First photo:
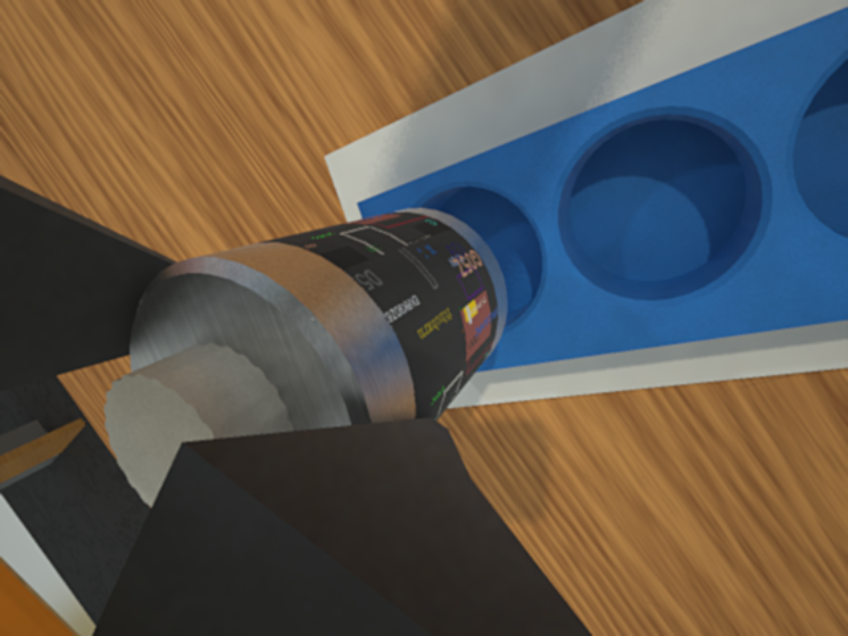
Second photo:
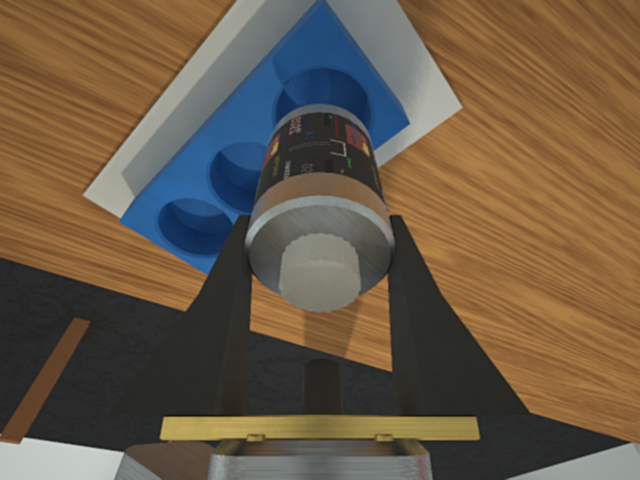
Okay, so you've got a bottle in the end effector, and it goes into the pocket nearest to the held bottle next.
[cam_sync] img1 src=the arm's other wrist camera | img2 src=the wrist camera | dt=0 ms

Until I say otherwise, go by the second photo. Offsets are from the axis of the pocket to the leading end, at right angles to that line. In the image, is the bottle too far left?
Yes
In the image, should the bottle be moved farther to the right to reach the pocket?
Yes
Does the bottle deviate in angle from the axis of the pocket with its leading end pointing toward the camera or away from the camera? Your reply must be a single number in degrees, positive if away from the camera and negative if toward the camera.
-0.2
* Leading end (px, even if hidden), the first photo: [424, 295]
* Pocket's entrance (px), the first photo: [465, 264]
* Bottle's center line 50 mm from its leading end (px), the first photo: [326, 357]
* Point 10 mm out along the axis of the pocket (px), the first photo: [456, 270]
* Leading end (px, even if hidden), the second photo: [320, 154]
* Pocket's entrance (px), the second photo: [323, 120]
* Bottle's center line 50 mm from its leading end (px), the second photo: [320, 215]
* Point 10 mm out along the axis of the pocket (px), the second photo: [323, 128]
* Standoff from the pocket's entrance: 41.2 mm
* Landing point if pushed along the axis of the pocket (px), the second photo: [320, 120]
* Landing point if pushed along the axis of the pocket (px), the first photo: [469, 266]
